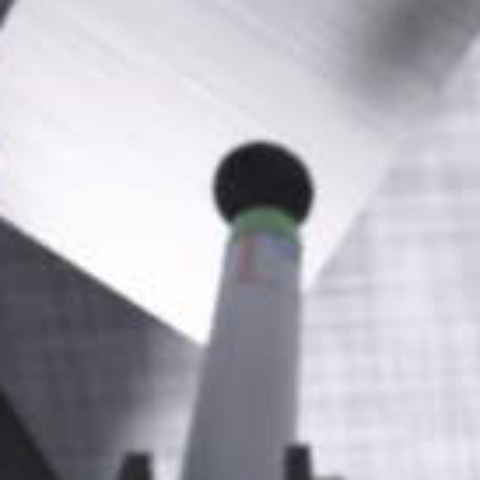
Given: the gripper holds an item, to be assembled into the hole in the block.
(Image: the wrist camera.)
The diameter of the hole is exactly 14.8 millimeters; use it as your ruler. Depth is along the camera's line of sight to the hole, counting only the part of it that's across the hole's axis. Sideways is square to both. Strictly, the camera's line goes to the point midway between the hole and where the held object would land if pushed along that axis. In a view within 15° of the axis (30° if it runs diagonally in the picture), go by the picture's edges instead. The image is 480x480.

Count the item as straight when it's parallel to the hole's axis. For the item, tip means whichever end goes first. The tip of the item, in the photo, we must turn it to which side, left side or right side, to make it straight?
right
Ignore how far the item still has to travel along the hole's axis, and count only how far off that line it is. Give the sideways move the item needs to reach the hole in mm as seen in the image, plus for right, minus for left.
-3.5 mm
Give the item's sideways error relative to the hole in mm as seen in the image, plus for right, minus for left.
+3.5 mm
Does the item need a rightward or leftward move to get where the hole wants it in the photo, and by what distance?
Leftward, 3.5 mm
